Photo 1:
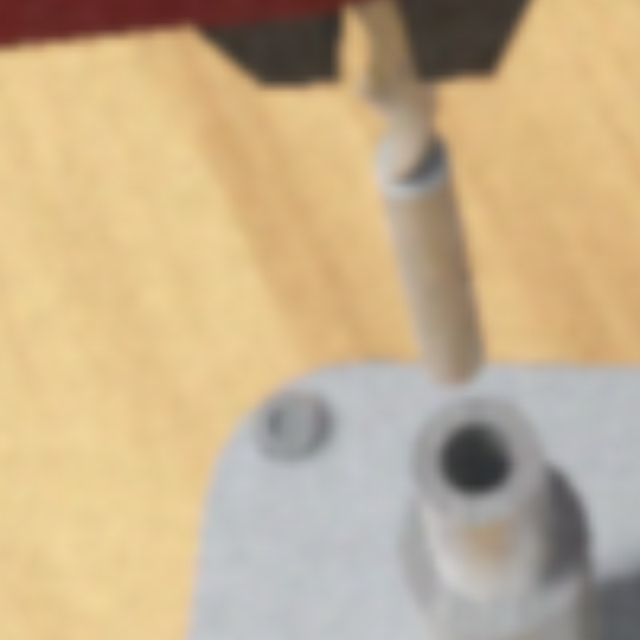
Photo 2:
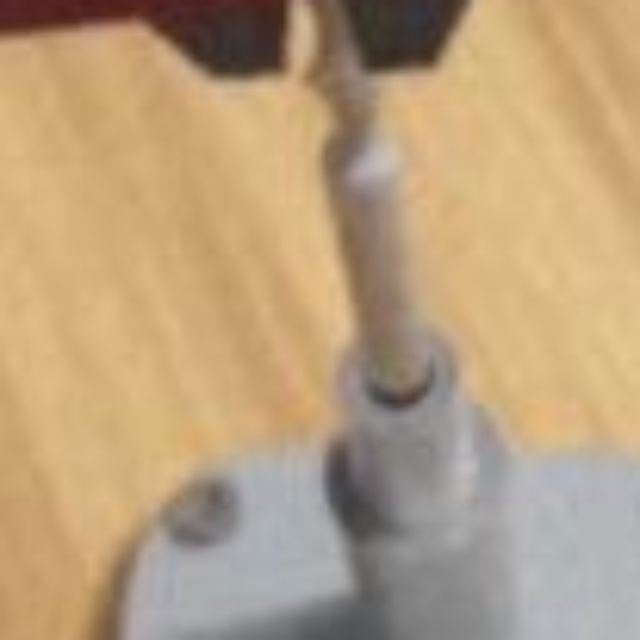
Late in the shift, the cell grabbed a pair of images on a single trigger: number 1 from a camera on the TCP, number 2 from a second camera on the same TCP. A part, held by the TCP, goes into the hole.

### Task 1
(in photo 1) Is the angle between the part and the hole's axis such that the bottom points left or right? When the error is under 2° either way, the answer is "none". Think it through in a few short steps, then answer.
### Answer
Bottom at (454, 357)
30 mm back along its center line: (394, 79)
If it were straight, that would be at (394, 79)
The difference has a component of 0.0 px left
At about 25.38 px/mm, that's 0.0 / 25.38 = 0.0 mm
Its upper end leans asin(0.0 / 30) = 0° that way
Answer: none
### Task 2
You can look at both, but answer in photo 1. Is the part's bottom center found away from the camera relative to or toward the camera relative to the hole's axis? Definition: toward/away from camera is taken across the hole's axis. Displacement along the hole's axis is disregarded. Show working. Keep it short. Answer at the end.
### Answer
Photo 1: bottom at (454, 357), hole at (477, 458)
Photo 2: bottom at (397, 366), hole at (397, 374)
Let g be the gap along the axis, d the offset away from photo 1's camera, and s the offset to the right in photo 1
s ≈ -0.1 mm
In photo 1 it looks 5.0 mm out along the axis: 0.33 g + 0.94 d = 5.0
In photo 2 it looks 0.4 mm out along the axis: 0.4 g - 0.92 d - 0.01 s = 0.4
Solving: g = 7.3 mm, d = 2.7 mm
Answer: away
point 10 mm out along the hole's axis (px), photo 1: (462, 388)
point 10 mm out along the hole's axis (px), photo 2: (381, 294)
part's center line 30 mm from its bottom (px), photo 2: (340, 67)
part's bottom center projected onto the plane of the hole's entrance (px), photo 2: (408, 421)
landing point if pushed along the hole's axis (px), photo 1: (465, 409)
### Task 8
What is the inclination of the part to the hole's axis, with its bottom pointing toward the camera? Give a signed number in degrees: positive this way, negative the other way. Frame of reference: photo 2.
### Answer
0
